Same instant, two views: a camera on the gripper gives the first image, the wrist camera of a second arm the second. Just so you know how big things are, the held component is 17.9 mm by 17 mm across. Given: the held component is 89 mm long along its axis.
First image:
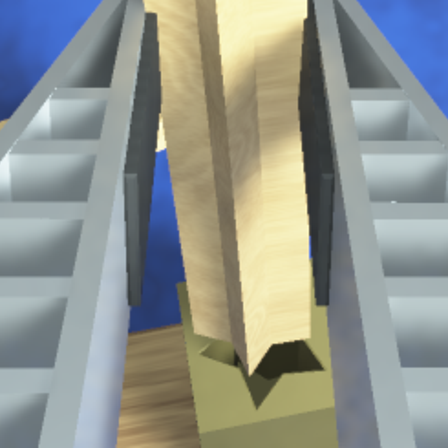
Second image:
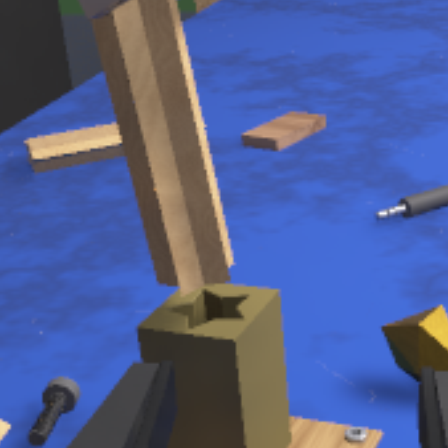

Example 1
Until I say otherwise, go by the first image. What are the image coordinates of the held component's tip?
[253, 317]
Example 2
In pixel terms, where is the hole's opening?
[264, 340]
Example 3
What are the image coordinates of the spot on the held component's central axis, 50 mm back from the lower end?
[238, 131]
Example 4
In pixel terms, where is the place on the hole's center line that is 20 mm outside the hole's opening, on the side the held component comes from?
[264, 293]
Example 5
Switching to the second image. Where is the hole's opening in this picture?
[210, 307]
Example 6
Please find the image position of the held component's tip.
[199, 278]
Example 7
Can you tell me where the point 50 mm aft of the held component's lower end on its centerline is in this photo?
[147, 56]
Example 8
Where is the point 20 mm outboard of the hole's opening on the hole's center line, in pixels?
[201, 226]
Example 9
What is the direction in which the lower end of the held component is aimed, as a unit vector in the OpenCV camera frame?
[0.16, 0.92, 0.36]
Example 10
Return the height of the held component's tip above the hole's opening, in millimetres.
8.1 mm
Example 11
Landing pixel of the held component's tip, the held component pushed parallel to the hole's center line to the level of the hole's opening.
[202, 310]
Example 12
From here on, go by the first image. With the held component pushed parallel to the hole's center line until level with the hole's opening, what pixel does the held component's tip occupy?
[253, 335]
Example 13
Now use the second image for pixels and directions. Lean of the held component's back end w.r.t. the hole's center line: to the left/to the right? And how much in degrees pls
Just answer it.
left, 6°
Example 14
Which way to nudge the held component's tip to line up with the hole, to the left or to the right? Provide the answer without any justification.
right
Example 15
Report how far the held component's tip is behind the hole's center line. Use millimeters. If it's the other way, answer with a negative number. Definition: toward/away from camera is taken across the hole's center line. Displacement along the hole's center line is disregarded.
-0.9
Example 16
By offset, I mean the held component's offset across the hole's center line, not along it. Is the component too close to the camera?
Yes.
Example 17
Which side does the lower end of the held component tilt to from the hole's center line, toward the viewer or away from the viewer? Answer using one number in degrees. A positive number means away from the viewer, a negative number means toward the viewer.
-3
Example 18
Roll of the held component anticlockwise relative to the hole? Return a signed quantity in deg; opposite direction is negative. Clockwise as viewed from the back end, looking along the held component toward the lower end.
+4
